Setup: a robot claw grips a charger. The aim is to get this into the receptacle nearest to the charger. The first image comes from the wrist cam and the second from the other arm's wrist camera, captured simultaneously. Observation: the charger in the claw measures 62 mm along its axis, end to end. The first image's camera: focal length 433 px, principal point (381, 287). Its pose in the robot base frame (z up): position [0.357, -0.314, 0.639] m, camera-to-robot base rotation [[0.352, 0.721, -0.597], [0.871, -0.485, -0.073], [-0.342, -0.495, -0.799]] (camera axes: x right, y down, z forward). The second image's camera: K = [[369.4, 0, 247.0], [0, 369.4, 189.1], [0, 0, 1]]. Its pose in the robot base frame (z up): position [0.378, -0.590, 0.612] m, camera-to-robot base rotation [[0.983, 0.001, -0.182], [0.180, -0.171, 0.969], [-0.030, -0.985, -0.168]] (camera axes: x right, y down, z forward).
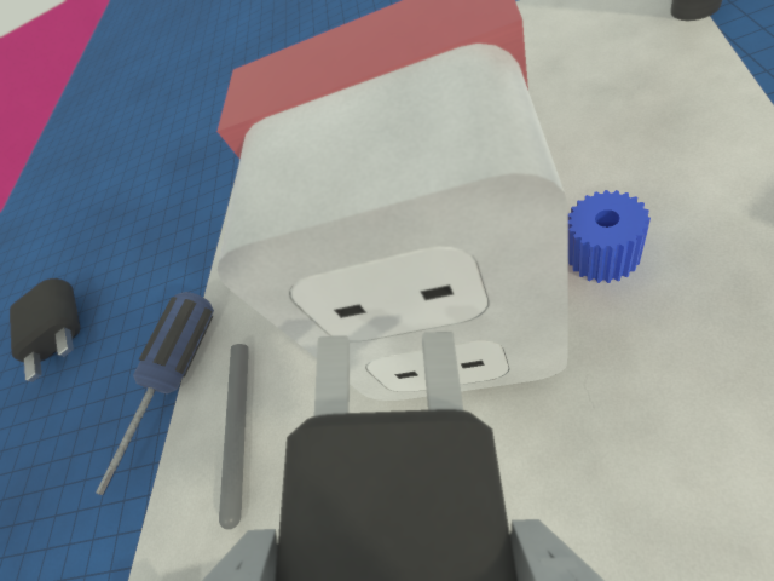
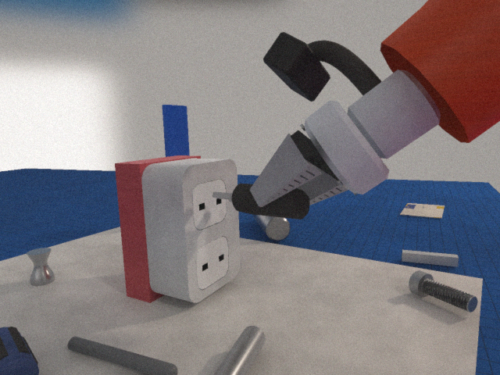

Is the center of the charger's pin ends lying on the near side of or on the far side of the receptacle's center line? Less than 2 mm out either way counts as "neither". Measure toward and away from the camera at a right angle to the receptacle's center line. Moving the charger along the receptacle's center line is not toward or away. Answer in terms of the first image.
near side
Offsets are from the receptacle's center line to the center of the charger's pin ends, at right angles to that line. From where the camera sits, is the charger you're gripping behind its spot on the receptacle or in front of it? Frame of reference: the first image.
In front
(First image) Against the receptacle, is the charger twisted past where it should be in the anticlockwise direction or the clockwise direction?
clockwise
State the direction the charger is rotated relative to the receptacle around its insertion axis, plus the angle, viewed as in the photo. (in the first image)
clockwise, 19°
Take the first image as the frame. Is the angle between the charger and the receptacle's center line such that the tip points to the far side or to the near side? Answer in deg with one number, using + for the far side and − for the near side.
0
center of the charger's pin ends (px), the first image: (385, 337)
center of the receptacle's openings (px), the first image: (392, 302)
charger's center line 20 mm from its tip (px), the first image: (389, 433)
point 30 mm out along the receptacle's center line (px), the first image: (399, 430)
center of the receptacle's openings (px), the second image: (210, 203)
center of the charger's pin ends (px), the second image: (223, 197)
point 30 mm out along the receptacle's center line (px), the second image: (244, 207)
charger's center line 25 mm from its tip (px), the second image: (252, 199)
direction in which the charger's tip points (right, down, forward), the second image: [-0.86, -0.06, 0.50]
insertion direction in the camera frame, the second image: [-0.86, -0.06, 0.50]
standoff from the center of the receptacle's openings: 11.8 mm
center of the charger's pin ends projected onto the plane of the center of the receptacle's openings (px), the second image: (210, 196)
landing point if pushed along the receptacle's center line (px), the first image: (383, 290)
